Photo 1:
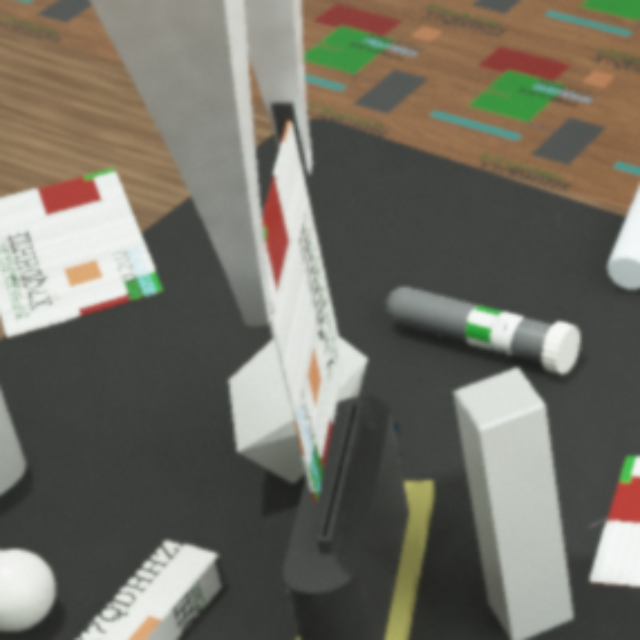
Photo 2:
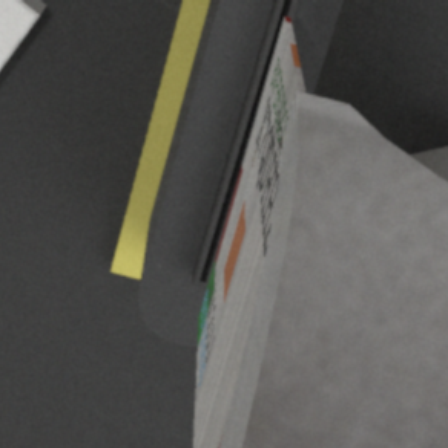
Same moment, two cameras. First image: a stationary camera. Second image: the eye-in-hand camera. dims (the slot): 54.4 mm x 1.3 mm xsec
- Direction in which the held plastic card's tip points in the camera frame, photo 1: [0.03, 0.77, 0.64]
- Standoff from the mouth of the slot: 15 mm
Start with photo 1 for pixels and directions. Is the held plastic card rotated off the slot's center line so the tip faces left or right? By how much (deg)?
0°
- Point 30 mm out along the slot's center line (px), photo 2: [248, 199]
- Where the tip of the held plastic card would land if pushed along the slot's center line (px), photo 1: [338, 470]
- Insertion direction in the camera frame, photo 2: [0.03, -0.44, 0.90]
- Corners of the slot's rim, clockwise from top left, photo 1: [352, 406], [357, 406], [326, 534], [322, 534]
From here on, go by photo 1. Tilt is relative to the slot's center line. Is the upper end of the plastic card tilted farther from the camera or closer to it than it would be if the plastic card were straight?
closer
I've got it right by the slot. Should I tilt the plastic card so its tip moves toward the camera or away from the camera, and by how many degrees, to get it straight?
Tip toward the camera, 2°
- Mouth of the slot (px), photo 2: [244, 145]
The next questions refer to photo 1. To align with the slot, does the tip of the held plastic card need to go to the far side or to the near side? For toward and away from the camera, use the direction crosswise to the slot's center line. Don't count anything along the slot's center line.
Far side
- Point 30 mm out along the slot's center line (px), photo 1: [322, 387]
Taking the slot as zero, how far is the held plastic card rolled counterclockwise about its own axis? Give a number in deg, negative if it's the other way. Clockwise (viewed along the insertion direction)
1
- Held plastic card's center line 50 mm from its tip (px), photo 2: [246, 307]
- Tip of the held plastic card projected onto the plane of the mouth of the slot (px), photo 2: [240, 150]
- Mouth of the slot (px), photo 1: [340, 467]
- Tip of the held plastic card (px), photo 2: [241, 176]
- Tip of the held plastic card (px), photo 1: [329, 430]
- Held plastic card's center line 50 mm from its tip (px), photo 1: [297, 293]
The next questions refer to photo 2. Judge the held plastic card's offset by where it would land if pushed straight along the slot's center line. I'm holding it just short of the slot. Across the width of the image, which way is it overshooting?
To the left.
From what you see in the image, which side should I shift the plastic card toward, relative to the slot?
The right
